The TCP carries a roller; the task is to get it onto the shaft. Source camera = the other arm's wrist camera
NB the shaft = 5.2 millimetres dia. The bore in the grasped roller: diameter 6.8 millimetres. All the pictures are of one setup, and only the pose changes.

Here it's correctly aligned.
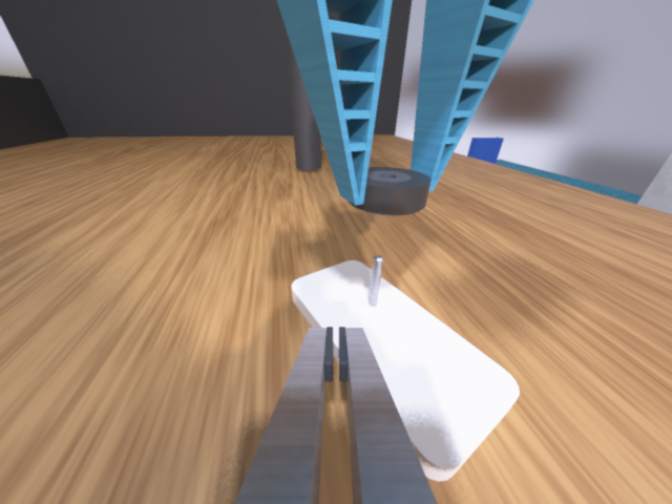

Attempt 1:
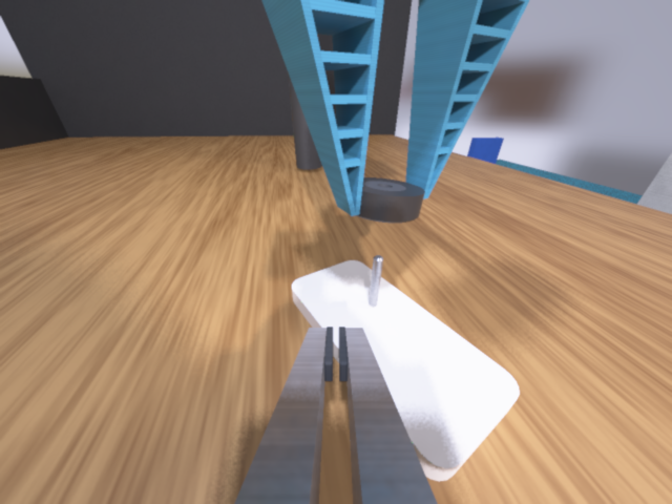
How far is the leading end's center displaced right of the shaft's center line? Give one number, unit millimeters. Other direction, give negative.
-1.7
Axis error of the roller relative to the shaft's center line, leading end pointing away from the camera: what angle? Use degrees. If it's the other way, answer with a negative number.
-4
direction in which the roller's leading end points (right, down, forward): [-0.08, 0.88, 0.46]

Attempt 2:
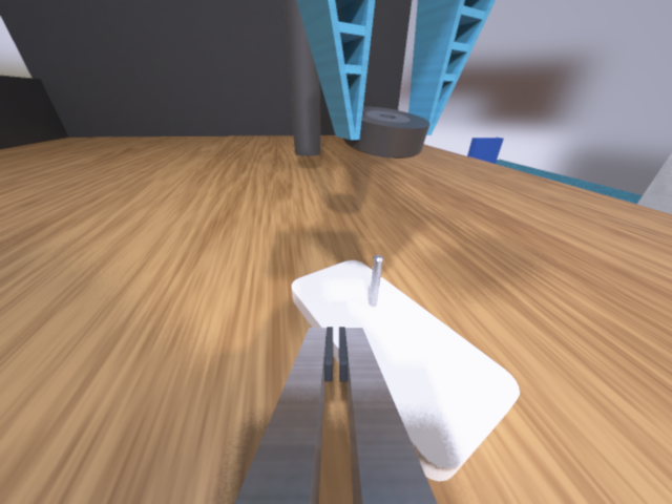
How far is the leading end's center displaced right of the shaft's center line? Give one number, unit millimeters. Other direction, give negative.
-4.5
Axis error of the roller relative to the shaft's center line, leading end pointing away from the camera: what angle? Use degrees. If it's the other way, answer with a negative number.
8
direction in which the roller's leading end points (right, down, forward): [-0.10, 0.76, 0.64]

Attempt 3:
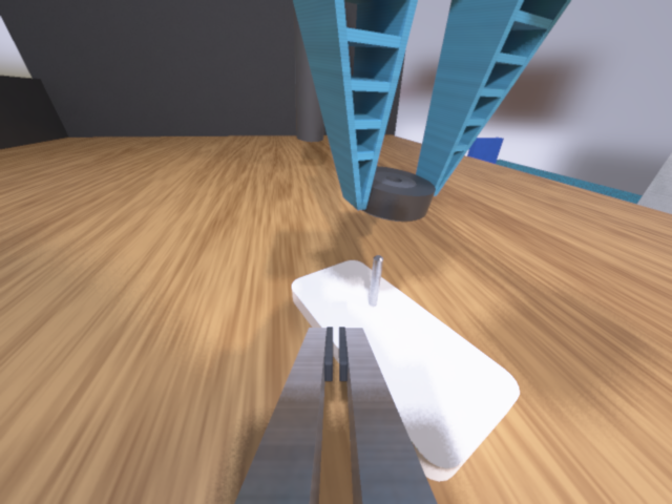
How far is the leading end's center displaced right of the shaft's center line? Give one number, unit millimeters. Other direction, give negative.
0.9
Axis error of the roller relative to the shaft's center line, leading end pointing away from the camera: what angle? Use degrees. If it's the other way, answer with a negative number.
2
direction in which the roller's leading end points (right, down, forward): [-0.14, 0.81, 0.57]

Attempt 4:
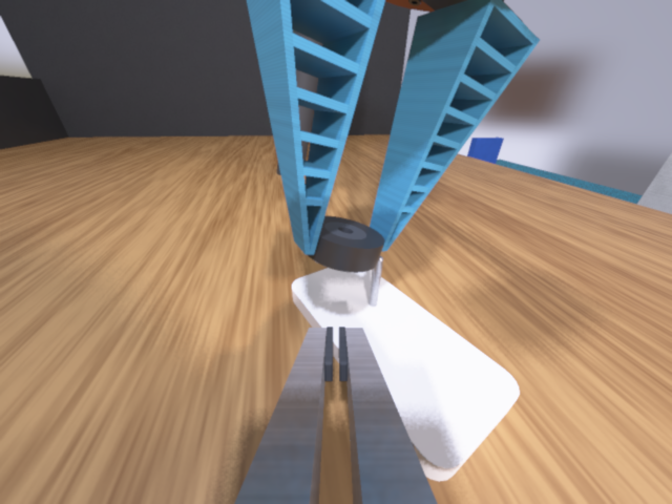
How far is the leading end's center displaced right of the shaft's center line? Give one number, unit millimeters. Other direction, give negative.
-18.7
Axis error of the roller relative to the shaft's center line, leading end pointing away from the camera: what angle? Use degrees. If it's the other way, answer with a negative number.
-8
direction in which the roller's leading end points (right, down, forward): [-0.22, 0.88, 0.41]

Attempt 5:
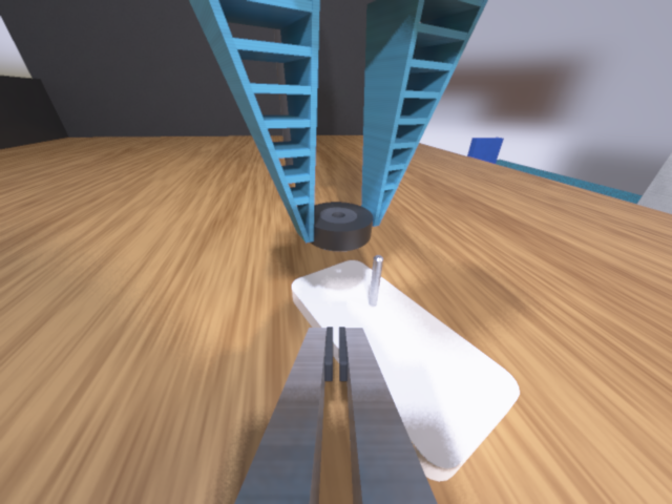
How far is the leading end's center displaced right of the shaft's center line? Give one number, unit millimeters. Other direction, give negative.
-22.0
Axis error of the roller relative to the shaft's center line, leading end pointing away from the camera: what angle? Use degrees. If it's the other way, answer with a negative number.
2
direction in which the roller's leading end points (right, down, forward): [-0.03, 0.83, 0.55]

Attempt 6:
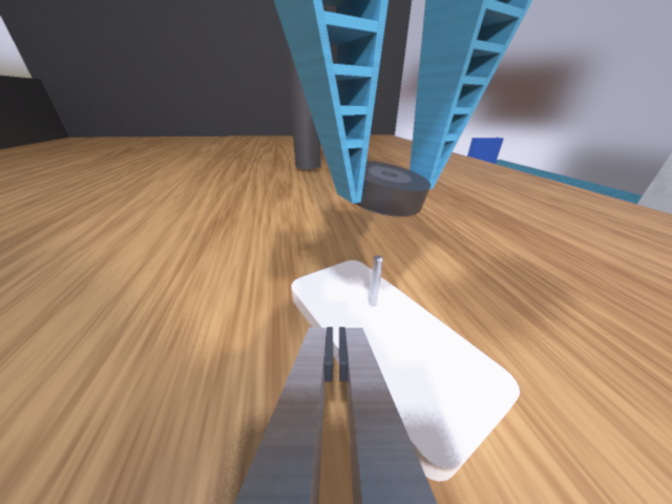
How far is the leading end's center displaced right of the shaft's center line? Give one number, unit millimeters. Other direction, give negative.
-1.6
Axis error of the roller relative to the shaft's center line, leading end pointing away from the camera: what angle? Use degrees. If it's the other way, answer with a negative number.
2
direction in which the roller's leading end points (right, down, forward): [-0.17, 0.81, 0.56]
